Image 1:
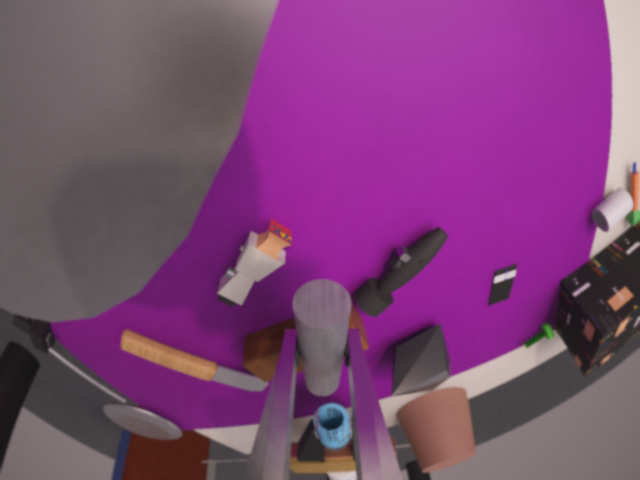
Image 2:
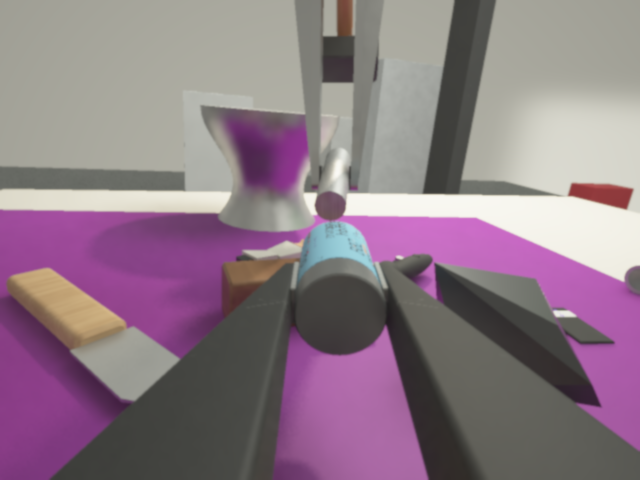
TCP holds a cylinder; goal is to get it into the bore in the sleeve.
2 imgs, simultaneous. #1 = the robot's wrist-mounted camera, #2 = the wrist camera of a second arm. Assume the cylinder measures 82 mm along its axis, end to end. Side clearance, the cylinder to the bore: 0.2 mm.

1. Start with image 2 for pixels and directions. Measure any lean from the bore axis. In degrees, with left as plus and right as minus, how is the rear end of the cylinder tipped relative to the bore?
-6.3°
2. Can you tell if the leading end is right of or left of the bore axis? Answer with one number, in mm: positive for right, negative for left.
0.2
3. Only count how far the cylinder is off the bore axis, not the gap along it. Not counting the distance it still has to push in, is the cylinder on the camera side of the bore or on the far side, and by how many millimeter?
On the camera side, 1.9 mm.
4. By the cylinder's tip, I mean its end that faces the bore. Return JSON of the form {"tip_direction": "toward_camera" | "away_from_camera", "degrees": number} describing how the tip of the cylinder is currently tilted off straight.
{"tip_direction": "away_from_camera", "degrees": 9.9}
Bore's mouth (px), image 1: (331, 418)
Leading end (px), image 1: (322, 380)
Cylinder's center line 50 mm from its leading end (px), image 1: (322, 344)
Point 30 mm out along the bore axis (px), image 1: (327, 403)
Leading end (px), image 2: (330, 206)
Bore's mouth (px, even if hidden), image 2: (334, 252)
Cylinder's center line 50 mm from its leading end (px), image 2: (335, 175)
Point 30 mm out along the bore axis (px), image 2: (332, 229)
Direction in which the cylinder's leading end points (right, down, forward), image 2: [-0.09, 0.49, -0.87]
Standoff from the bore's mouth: 67.8 mm
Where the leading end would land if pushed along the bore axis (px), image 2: (334, 248)
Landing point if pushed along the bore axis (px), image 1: (331, 421)
